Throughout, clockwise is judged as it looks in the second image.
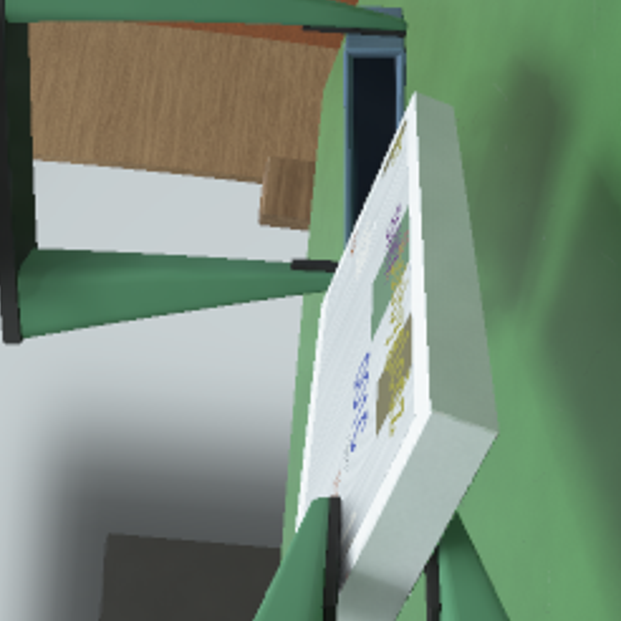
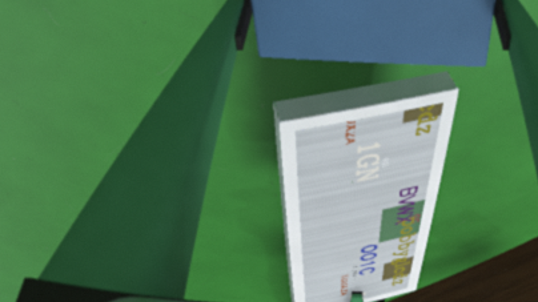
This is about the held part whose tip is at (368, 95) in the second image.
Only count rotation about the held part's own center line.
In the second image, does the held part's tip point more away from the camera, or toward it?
toward

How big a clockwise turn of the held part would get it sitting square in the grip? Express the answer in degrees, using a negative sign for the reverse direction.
22
